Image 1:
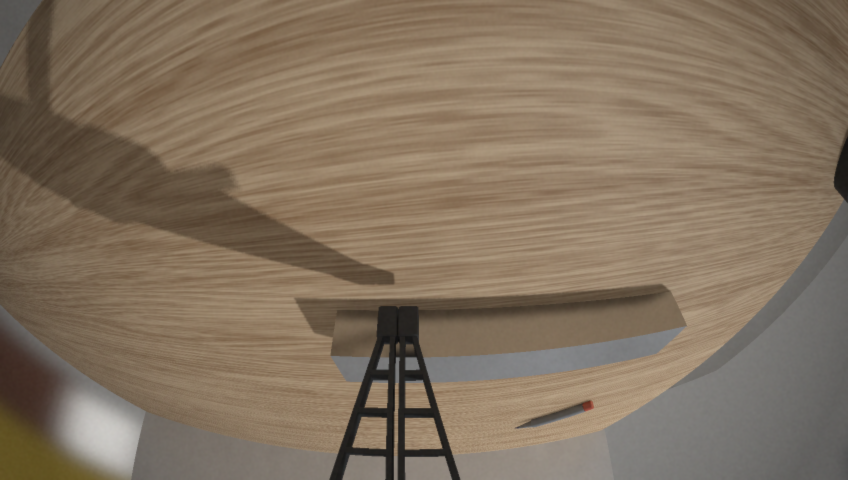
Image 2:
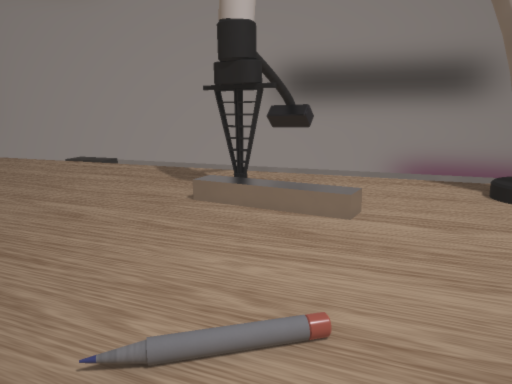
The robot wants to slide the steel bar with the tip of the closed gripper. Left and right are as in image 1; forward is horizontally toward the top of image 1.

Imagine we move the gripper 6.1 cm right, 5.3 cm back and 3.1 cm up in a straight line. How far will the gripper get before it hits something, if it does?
About 2.8 cm
